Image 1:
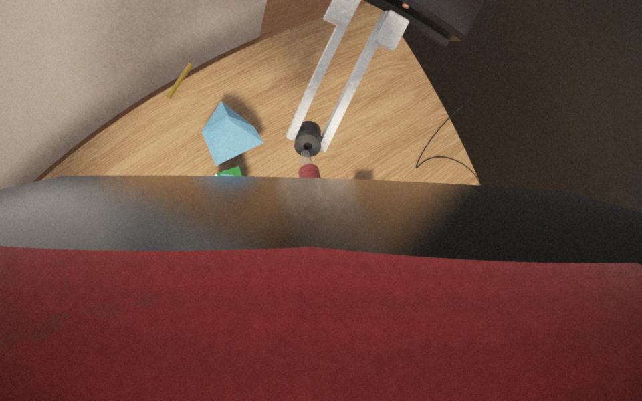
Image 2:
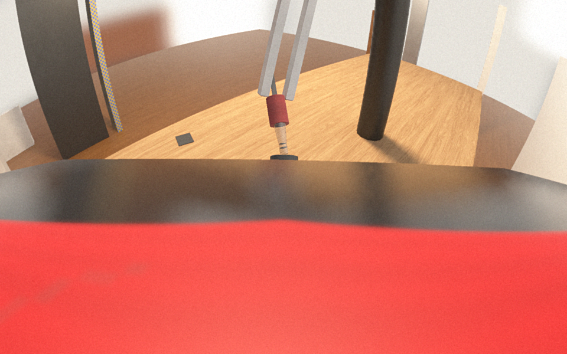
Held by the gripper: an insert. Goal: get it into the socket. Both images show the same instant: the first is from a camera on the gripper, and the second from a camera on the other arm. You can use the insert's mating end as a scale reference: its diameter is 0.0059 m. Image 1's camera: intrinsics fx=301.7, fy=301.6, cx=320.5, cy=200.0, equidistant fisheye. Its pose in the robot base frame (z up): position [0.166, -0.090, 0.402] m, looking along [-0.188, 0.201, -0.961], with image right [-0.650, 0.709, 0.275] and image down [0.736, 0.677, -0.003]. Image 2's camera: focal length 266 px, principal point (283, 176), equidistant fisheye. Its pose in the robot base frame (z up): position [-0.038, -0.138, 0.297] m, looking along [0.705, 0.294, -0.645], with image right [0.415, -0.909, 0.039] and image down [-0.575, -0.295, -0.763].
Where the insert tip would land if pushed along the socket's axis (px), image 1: (305, 151)
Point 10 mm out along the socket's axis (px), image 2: (284, 142)
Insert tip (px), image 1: (304, 152)
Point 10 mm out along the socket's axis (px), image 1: (307, 153)
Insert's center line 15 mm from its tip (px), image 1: (307, 165)
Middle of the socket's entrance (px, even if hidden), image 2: (284, 156)
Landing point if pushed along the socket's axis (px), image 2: (284, 157)
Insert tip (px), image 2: (284, 154)
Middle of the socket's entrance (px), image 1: (307, 146)
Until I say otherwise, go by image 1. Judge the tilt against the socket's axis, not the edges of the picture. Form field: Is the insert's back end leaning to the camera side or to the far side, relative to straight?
The back end leans 4° to the far side.
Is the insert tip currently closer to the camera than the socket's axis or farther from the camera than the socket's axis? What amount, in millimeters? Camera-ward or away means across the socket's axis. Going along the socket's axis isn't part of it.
4.4 mm farther
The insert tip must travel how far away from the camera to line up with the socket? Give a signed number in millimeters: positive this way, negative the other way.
-4.4
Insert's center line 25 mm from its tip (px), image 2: (279, 121)
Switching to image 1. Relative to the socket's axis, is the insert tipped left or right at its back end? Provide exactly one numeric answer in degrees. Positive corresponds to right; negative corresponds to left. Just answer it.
9
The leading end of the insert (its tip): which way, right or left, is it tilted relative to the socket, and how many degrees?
Left, 9°
